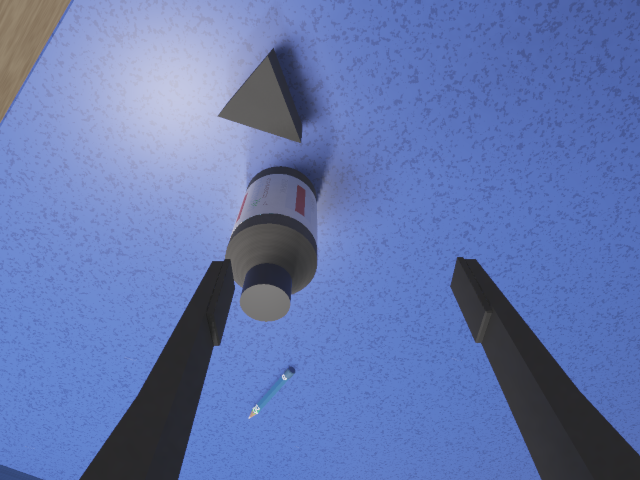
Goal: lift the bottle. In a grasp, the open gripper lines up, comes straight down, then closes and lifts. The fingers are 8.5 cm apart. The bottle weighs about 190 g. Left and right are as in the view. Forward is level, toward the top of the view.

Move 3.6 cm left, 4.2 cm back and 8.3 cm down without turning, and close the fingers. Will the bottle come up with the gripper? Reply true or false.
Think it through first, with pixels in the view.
Open fingertips: (207, 243) and (343, 242)
Their height above the table: 8.3 cm
Way in: clear.
The fingers overlap it by 4.1 cm from their tips.
Width at the pads: 5.7 cm
Once gripped, the pads press on it about 10° from head-on.
Weight: about 190 g
Center of mass: (276, 233), 1.1 cm horizontally from the middle of where it's gripped
The pads can hold that.
Answer: true

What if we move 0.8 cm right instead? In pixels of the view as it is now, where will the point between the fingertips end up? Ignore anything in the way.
(364, 272)

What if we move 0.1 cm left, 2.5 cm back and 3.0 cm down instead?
(336, 275)
